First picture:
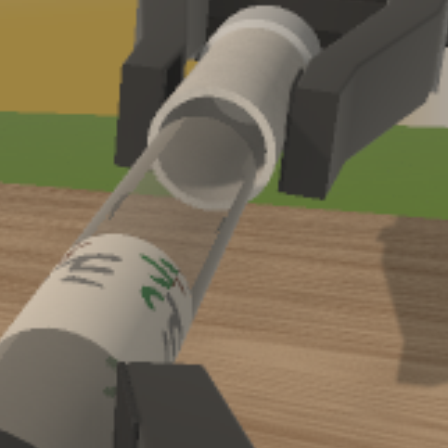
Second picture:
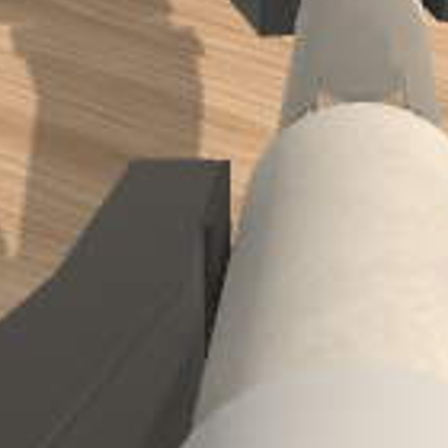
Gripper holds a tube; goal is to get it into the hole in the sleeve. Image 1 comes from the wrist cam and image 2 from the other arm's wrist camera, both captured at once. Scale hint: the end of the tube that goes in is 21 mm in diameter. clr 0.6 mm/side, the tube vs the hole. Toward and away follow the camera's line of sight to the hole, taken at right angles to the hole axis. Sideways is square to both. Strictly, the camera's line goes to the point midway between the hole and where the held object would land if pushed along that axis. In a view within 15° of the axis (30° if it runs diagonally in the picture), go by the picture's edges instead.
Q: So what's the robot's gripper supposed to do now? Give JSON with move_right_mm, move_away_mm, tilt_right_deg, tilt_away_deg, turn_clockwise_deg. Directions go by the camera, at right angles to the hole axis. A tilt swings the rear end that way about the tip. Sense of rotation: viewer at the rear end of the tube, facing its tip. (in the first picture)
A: {"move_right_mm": -0.3, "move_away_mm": 0.0, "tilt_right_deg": 0, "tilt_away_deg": 0, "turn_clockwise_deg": 0}
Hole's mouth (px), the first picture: (210, 149)
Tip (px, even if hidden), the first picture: (201, 167)
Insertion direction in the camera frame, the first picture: [0.32, -0.28, 0.90]
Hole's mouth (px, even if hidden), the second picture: (362, 216)
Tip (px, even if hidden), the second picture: (360, 181)
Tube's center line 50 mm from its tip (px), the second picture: (360, 58)
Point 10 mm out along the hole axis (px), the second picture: (362, 181)
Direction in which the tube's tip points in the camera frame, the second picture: [0.02, 0.20, -0.98]
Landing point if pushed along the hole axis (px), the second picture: (359, 217)
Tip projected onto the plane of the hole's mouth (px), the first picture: (211, 150)
